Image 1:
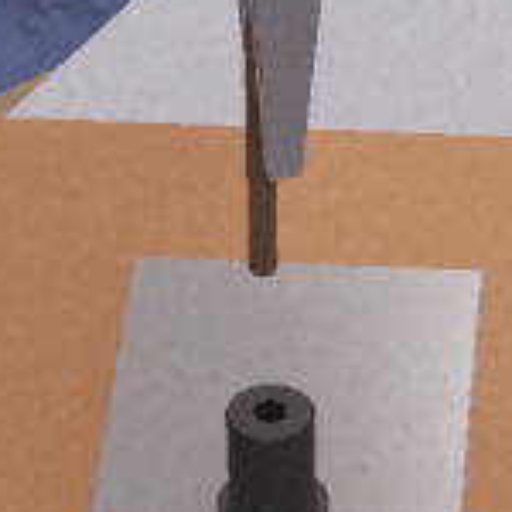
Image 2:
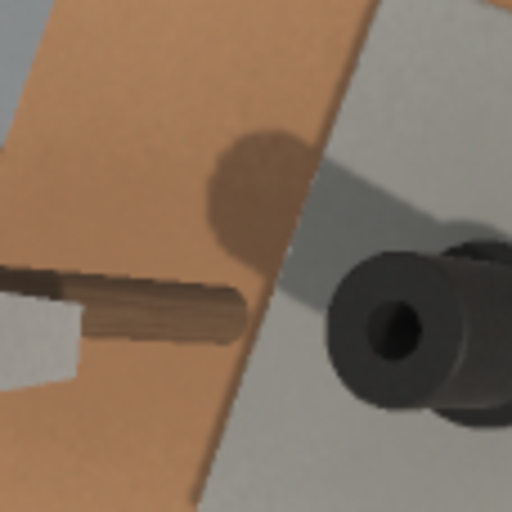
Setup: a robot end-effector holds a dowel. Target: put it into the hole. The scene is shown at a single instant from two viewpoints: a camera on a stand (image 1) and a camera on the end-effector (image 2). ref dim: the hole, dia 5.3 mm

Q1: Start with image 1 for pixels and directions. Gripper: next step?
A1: Swing the dowel's tail end 6 deg away from the camera, pivoting on its tip. Shift the dowel 0.5 mm right. Then push it straight in.
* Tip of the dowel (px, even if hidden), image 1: [262, 269]
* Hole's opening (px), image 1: [270, 411]
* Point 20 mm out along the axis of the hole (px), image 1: [267, 311]
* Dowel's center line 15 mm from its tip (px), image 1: [261, 197]
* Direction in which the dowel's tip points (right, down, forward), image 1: [0.01, 0.65, 0.76]
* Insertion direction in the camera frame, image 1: [0.02, 0.72, 0.69]
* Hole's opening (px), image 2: [393, 330]
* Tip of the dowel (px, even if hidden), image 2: [228, 315]
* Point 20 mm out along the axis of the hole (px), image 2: [281, 325]
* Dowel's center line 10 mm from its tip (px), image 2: [146, 309]
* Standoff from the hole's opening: 28.4 mm
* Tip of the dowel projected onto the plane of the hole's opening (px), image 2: [394, 324]
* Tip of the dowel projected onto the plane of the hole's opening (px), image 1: [266, 411]
